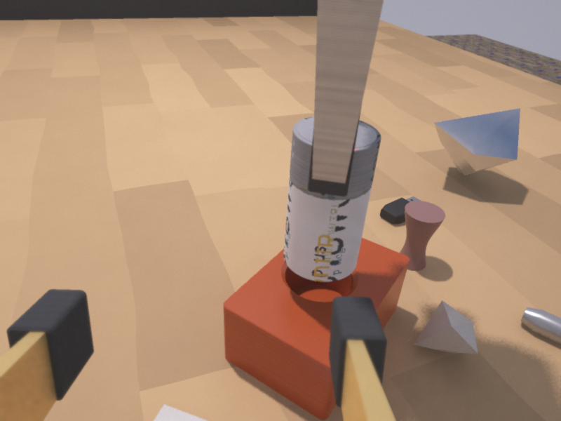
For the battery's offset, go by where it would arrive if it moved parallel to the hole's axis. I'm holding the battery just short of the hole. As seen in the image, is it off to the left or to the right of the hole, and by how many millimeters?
To the left, 0.8 mm
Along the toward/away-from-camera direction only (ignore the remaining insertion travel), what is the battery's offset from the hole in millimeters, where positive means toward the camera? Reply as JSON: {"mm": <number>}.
{"mm": 7.6}
